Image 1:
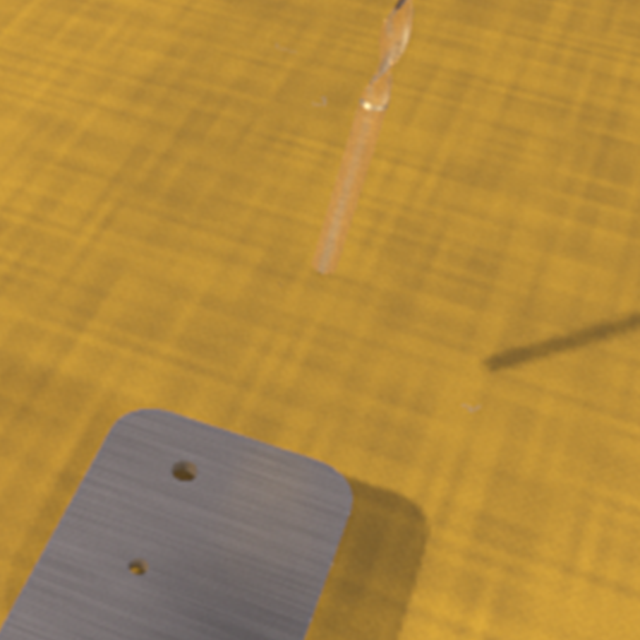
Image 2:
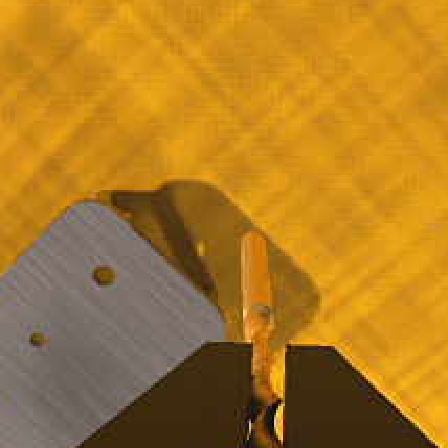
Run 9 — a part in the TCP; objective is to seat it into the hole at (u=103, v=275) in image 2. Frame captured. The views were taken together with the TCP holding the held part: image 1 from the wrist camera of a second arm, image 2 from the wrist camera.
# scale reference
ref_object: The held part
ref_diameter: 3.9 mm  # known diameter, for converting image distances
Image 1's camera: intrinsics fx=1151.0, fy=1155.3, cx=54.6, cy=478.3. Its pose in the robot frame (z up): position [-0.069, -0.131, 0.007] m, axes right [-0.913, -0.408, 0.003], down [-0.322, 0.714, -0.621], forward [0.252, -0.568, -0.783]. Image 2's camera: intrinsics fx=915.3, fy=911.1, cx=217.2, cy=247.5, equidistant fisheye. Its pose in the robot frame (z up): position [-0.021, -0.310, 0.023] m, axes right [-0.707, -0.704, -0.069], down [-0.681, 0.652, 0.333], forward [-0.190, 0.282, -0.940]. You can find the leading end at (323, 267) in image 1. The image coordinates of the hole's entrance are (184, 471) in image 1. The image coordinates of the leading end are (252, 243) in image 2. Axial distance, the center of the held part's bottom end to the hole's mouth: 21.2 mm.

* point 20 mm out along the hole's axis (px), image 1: (197, 384)
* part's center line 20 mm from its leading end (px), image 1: (356, 158)
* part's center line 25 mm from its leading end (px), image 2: (257, 305)
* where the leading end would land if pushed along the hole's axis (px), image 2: (256, 204)
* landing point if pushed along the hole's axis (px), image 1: (300, 362)
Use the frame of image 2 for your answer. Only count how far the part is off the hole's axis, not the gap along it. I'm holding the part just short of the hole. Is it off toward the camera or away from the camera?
It's off toward the camera.
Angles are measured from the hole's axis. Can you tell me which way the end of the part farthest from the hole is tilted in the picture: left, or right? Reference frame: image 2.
Right
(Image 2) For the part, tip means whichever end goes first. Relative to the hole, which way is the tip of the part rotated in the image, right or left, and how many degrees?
Left, 3.2 degrees
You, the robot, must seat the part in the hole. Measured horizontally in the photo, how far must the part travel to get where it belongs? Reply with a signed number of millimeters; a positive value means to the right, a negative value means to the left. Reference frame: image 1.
-15.1 mm
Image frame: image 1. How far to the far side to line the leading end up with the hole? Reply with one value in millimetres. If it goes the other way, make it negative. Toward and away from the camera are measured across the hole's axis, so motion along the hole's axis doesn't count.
-28.3
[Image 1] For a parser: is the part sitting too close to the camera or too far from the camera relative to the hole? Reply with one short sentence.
It is too far from the camera.
